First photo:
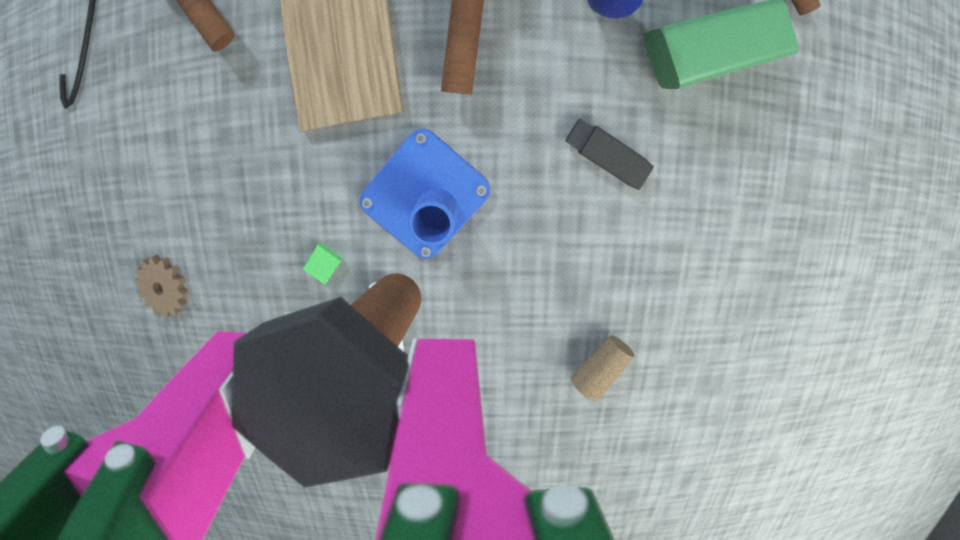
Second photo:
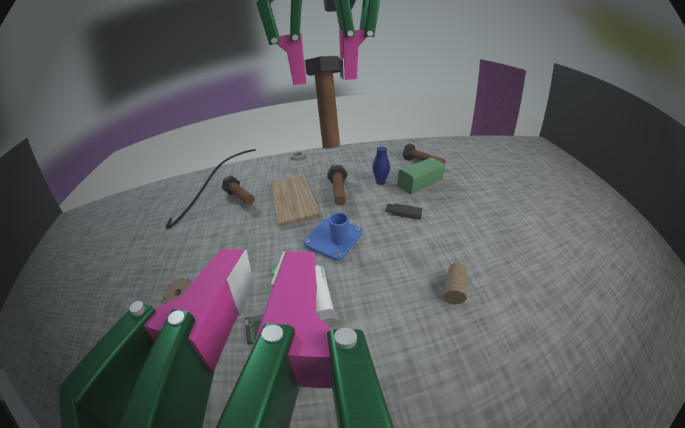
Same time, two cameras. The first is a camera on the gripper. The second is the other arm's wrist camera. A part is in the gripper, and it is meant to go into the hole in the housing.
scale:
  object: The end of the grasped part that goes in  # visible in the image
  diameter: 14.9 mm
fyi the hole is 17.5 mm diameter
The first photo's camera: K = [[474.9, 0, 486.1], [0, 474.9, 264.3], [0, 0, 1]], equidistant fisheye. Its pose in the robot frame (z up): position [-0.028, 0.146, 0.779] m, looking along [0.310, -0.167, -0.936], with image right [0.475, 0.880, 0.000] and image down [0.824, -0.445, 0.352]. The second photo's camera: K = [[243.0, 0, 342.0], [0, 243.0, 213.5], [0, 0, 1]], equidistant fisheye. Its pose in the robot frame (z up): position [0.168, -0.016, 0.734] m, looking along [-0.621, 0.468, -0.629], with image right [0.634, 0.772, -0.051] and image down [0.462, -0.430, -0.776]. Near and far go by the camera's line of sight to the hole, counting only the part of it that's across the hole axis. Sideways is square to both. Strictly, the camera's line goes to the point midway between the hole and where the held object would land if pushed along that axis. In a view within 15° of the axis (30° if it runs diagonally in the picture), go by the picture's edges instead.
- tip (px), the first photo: (396, 297)
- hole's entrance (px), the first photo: (431, 224)
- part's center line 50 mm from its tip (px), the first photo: (350, 355)
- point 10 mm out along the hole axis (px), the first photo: (428, 230)
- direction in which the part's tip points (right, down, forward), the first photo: [0.00, -0.16, 0.99]
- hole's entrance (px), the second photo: (338, 218)
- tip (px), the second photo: (331, 146)
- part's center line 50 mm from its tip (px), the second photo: (325, 88)
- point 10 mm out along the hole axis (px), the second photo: (338, 211)
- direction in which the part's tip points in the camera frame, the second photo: [0.09, 0.88, 0.46]
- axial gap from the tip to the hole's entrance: 8.01 cm
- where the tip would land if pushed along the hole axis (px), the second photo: (337, 218)
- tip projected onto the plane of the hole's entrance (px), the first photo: (427, 224)
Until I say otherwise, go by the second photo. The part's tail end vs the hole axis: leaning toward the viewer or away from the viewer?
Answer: away
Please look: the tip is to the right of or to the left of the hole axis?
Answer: left
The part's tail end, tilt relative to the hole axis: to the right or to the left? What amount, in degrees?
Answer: left, 1°
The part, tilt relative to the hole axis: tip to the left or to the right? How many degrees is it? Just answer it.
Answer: right, 1°
